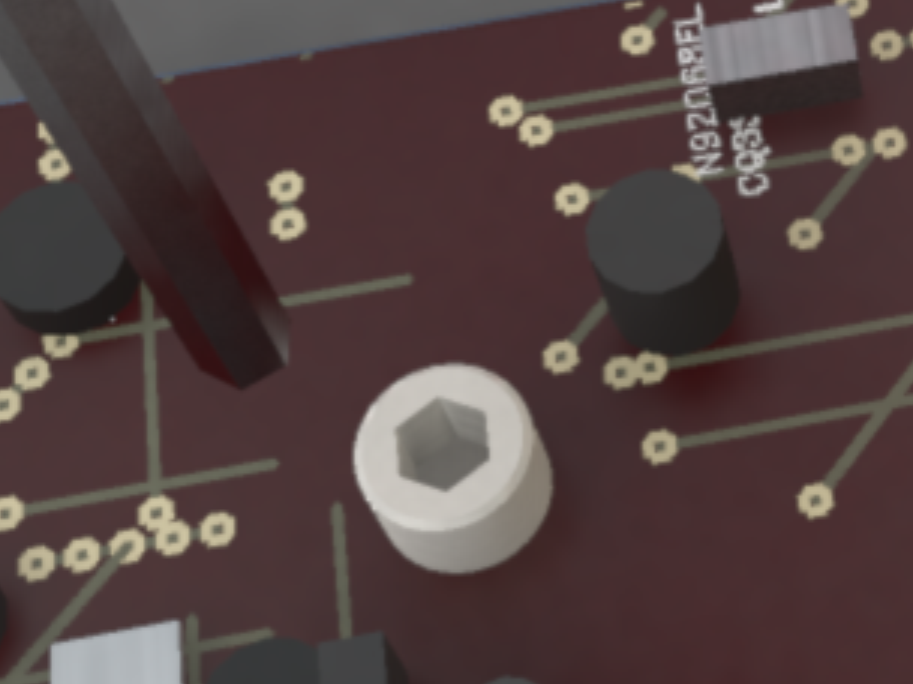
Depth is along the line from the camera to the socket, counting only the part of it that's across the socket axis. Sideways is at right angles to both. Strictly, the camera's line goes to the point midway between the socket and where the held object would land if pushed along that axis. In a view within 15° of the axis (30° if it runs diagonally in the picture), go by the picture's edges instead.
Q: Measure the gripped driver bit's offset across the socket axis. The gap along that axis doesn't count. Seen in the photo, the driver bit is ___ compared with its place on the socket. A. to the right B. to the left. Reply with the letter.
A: B

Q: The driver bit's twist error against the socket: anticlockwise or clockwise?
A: The twist error is clockwise.

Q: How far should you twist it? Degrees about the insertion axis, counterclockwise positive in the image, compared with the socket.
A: +7.9

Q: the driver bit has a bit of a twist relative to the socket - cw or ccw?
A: cw
